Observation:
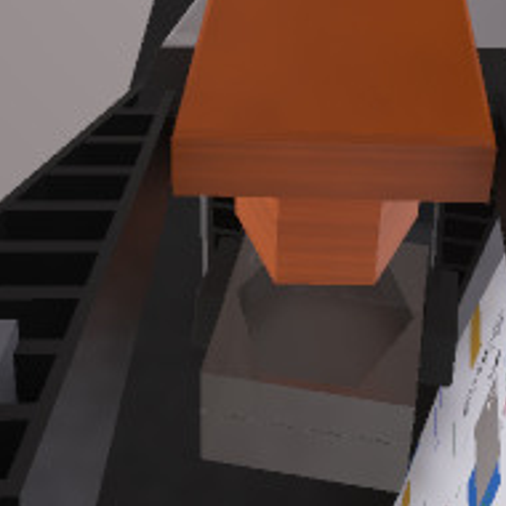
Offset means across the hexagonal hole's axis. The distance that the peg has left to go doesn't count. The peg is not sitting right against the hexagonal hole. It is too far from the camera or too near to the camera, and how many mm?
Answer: Too near to the camera, by 5.8 mm.
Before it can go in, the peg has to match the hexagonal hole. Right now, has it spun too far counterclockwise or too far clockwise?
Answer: counterclockwise
